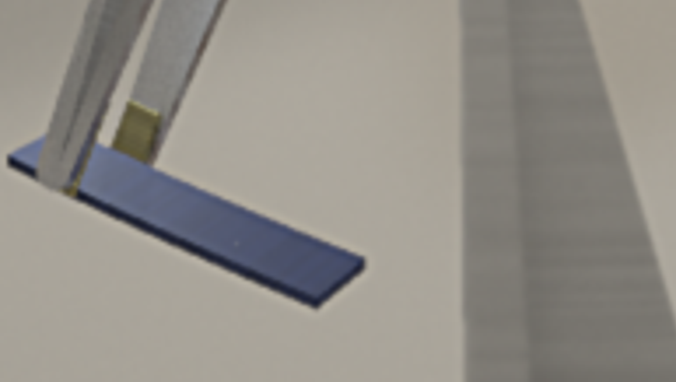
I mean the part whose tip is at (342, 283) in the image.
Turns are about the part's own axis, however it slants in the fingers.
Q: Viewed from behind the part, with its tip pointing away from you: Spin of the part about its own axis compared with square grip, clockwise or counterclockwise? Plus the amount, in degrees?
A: 29° clockwise
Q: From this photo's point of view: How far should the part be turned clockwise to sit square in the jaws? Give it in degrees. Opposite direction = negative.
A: 29
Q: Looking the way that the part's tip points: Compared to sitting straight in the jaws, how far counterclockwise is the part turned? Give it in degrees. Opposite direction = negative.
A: -29
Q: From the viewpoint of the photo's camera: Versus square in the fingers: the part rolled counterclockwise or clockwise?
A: counterclockwise
